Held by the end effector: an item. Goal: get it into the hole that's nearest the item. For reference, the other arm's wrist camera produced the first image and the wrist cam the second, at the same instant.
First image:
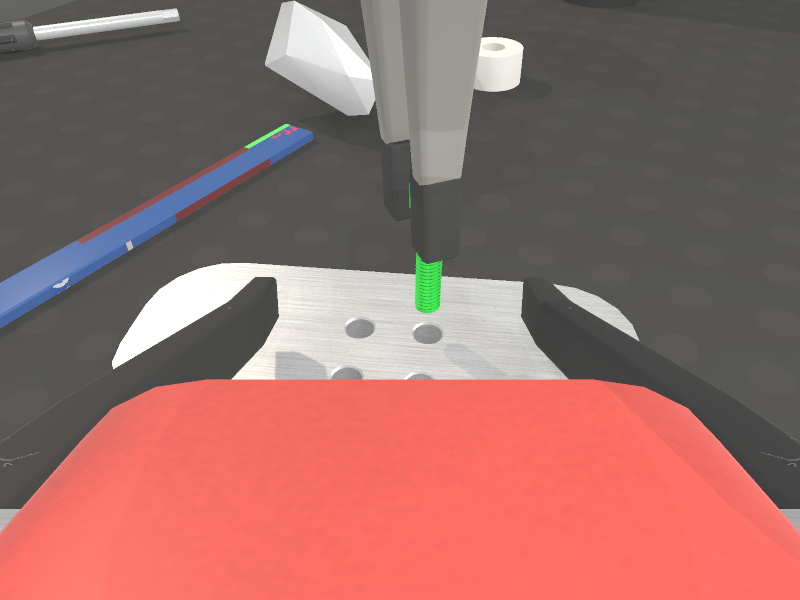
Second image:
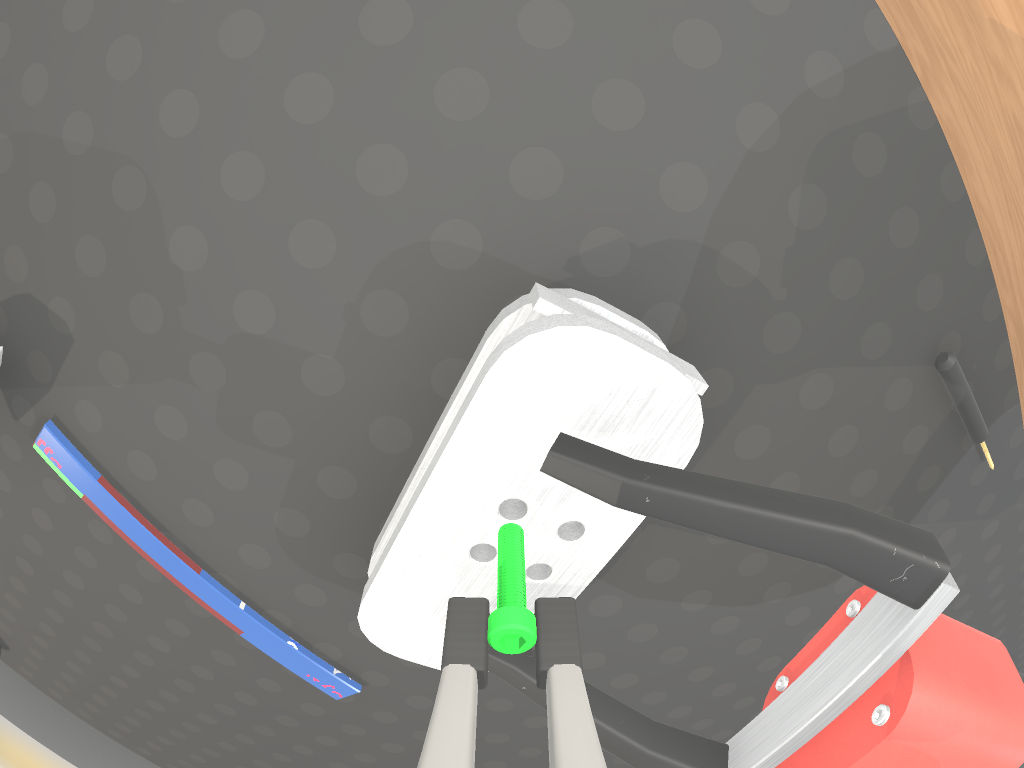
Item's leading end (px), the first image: (427, 305)
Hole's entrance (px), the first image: (427, 332)
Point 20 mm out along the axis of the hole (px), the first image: (428, 267)
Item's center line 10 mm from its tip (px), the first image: (428, 271)
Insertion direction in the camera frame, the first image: [0.02, 0.76, 0.65]
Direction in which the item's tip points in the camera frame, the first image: [0.00, 0.78, 0.63]
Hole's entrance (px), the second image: (513, 510)
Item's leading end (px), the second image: (510, 532)
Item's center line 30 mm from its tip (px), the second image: (512, 631)
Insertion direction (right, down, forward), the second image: [-0.03, -0.45, 0.89]
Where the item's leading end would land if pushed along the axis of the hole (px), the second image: (510, 510)
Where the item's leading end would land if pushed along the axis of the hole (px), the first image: (427, 330)
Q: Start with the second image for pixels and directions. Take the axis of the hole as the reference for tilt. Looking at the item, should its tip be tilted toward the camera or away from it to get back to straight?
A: toward
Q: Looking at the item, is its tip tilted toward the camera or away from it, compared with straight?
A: away
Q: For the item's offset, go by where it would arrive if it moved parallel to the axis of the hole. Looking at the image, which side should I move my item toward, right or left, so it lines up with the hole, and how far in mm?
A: Right, 0.8 mm
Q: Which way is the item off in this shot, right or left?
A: It's off to the left.
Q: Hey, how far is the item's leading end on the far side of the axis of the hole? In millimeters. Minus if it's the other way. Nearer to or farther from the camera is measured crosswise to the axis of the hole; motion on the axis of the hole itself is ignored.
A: -0.2
